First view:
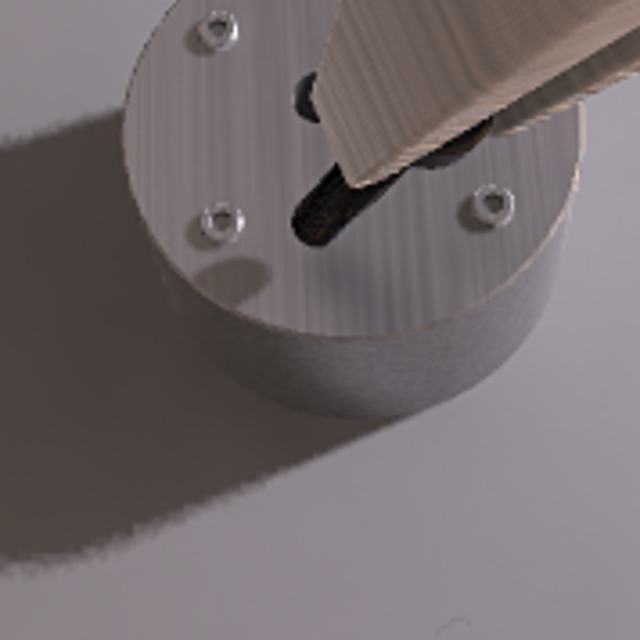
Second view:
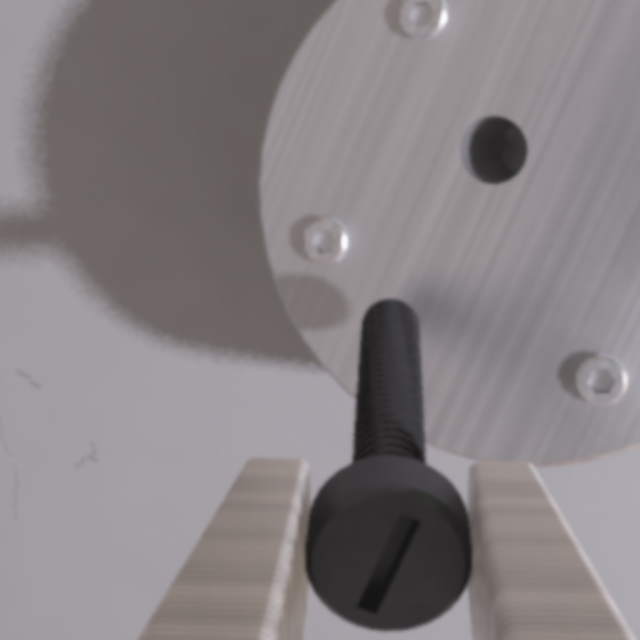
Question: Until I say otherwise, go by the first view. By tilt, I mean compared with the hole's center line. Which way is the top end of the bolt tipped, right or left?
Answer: It's tipped right.
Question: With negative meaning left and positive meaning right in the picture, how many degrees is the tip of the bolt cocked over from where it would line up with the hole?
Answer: -19°
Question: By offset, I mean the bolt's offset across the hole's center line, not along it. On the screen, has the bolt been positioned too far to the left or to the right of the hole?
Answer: It has been positioned too far to the left.
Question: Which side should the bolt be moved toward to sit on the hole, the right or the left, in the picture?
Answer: right
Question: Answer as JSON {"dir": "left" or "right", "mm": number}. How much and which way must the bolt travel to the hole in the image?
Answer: {"dir": "right", "mm": 2.6}
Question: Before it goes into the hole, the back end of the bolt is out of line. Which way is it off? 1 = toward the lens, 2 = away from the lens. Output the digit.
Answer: 1
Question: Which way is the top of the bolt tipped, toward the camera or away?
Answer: toward
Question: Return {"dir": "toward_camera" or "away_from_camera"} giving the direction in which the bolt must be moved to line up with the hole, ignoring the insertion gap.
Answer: {"dir": "away_from_camera"}
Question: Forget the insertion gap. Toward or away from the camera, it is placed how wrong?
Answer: Too much toward the camera
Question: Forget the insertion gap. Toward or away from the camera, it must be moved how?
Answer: Away from the camera
